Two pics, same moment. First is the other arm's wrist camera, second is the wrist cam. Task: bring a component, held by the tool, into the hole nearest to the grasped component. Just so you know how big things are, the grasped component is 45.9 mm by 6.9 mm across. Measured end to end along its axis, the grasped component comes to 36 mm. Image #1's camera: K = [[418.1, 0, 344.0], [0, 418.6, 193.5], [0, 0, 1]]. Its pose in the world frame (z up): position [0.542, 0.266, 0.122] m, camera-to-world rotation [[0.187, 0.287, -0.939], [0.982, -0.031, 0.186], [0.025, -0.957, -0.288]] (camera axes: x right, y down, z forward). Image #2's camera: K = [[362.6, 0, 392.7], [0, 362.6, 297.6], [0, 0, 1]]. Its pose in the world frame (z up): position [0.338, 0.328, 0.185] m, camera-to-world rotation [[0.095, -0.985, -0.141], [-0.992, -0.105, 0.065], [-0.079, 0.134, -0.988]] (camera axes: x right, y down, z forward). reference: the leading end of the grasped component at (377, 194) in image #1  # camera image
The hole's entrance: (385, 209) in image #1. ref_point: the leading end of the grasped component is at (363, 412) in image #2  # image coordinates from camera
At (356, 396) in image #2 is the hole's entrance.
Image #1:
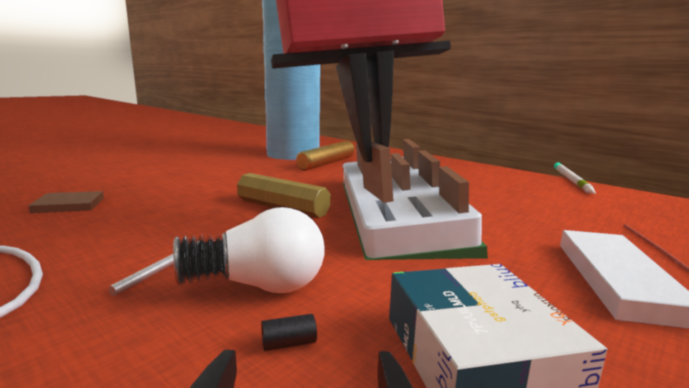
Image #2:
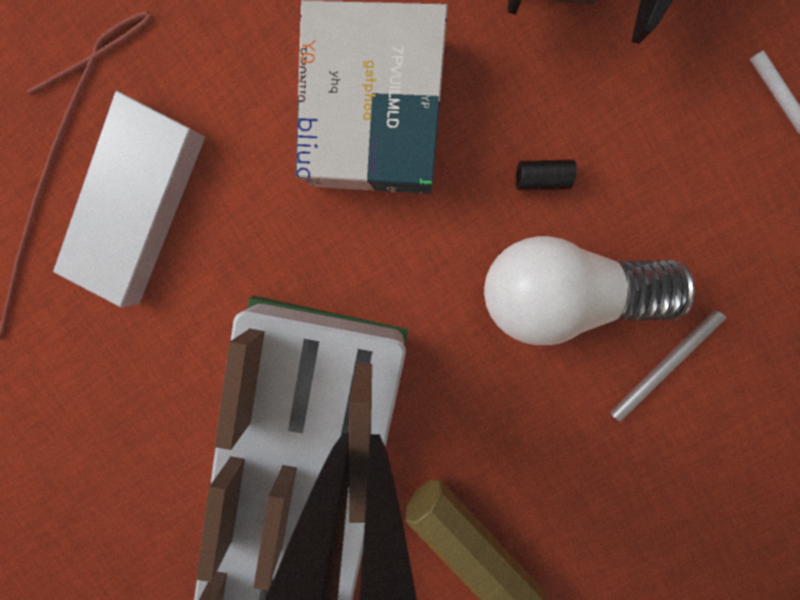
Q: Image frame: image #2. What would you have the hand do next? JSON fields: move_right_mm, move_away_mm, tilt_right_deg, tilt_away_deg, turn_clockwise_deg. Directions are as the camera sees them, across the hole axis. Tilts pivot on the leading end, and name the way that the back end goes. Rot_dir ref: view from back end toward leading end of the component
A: {"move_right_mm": -4.5, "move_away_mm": -1.6, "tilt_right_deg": -1, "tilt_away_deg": -2, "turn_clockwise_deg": 10}
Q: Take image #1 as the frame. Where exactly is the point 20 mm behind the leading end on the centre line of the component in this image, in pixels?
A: (375, 167)
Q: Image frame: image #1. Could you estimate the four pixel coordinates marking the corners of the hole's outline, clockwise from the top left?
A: (375, 200), (384, 199), (396, 220), (385, 221)
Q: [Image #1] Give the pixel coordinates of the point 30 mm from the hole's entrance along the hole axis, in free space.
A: (382, 169)
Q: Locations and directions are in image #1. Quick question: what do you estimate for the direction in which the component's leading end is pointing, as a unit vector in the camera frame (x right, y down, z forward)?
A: [0.10, 0.96, 0.26]
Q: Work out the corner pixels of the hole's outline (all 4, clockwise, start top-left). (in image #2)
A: (357, 348), (373, 351), (354, 442), (339, 440)
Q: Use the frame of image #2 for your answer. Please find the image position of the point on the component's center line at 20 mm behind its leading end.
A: (361, 438)
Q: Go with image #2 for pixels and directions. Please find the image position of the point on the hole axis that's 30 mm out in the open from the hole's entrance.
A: (350, 429)
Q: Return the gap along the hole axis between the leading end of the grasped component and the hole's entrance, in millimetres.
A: 12
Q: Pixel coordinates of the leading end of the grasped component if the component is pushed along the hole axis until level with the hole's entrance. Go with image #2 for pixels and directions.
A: (365, 400)
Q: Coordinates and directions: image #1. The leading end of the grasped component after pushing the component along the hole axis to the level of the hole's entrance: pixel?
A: (378, 209)
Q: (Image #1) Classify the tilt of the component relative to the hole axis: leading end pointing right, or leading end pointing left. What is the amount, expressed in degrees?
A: 1 degree right
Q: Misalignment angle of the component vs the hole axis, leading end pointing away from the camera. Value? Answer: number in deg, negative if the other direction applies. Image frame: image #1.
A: -2
